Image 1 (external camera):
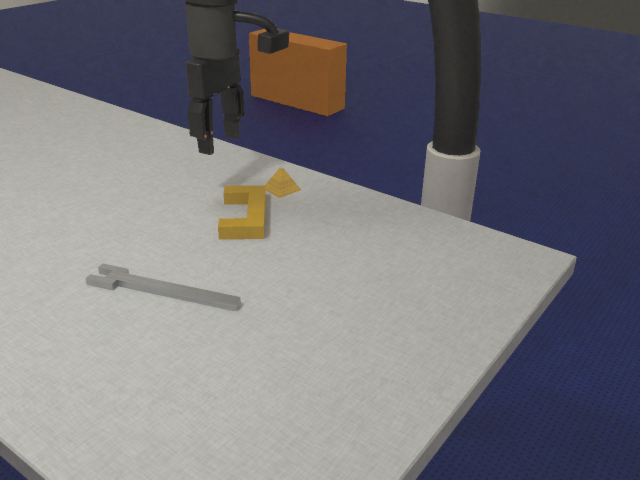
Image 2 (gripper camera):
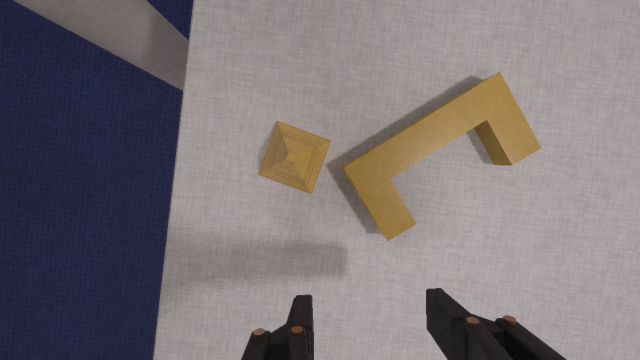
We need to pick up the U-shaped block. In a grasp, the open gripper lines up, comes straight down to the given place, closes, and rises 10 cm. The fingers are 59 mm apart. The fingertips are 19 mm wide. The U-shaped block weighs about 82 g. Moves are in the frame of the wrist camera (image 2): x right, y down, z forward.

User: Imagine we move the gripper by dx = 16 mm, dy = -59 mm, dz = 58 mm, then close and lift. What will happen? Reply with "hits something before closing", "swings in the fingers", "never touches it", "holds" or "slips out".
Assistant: holds
